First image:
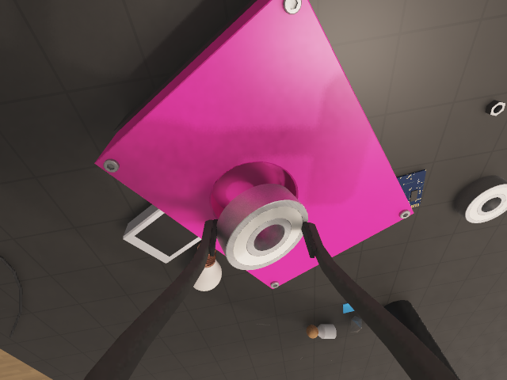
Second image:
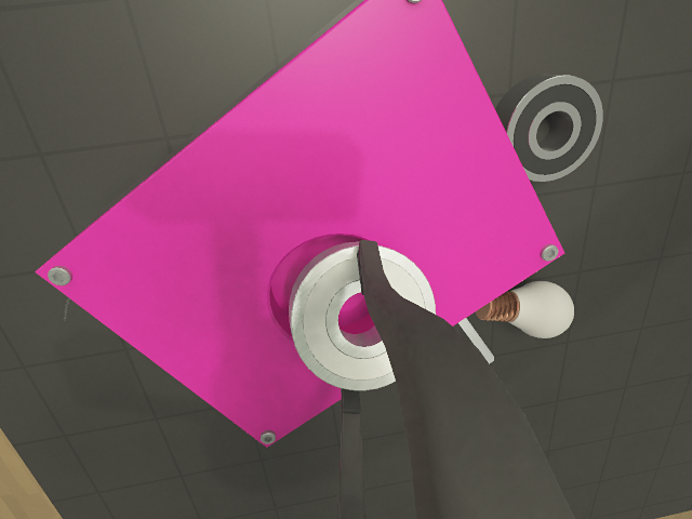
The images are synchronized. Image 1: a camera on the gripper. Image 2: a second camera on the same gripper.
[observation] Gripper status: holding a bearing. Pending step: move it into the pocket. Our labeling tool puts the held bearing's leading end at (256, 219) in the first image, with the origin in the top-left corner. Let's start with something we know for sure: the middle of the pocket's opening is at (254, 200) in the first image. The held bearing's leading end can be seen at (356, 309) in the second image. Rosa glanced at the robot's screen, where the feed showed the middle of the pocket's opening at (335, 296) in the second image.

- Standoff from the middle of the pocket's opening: 9.3 mm
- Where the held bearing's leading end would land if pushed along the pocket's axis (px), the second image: (352, 295)
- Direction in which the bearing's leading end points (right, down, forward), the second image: [-0.19, -0.11, 0.98]
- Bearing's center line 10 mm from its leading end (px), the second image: (363, 316)
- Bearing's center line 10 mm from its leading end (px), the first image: (265, 232)
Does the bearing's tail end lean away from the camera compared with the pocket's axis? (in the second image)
No
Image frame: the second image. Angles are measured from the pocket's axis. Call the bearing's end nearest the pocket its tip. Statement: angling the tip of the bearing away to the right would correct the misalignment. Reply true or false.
true
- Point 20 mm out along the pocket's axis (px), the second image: (343, 328)
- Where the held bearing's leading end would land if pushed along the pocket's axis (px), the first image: (254, 208)
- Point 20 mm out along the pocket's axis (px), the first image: (259, 225)
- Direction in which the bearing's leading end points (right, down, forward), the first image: [-0.44, -0.56, 0.70]
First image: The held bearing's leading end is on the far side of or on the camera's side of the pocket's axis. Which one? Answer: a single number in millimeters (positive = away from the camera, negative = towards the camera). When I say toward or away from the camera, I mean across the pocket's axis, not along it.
6.0
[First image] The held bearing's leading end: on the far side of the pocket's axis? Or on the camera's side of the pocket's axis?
Far side
